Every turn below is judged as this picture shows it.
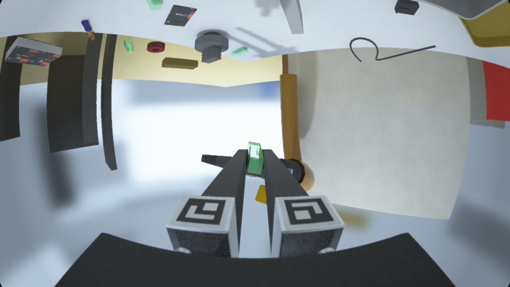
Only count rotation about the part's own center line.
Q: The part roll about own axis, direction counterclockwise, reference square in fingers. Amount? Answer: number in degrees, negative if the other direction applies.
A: -11

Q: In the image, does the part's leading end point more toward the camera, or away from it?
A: away
